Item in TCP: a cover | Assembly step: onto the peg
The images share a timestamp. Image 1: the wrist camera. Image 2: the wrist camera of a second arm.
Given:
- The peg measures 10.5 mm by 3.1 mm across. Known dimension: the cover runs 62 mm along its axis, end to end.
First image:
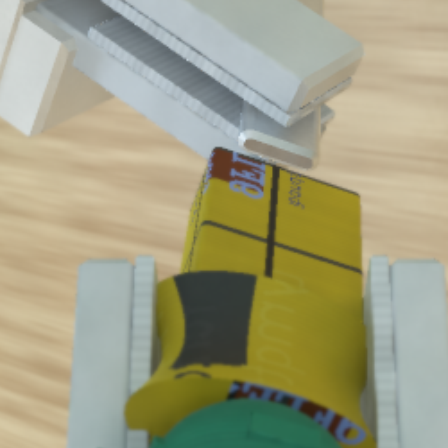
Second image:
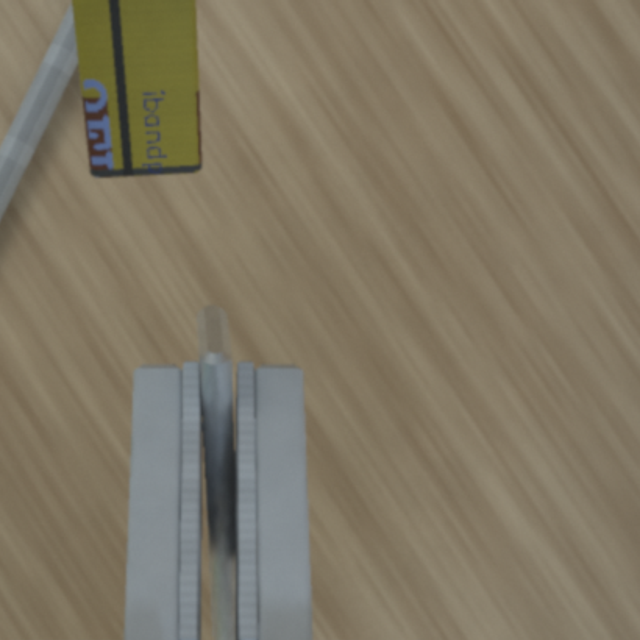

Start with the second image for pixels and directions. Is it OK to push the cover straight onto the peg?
No. Move the cover 5.3 mm to the right and 1.5 mm away from the viewer. Then push it straight on.
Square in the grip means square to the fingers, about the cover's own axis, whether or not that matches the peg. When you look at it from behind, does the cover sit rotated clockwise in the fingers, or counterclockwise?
clockwise
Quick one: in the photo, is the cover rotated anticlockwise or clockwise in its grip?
It's rotated clockwise in its grip.
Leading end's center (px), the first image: x=274, y=203
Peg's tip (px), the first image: x=278, y=153
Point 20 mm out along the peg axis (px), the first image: x=271, y=242
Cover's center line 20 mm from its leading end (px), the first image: x=267, y=313
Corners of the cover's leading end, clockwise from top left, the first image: x=214, y=143, x=362, y=193, x=331, y=259, x=188, y=213
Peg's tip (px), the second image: x=213, y=328
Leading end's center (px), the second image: x=145, y=136
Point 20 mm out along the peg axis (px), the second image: x=206, y=135
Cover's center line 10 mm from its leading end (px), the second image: x=136, y=16
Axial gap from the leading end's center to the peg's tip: 20.9 mm
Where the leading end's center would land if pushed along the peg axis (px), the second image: x=160, y=339
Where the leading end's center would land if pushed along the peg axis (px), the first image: x=282, y=113
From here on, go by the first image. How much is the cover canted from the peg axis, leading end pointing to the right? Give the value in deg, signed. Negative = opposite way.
0
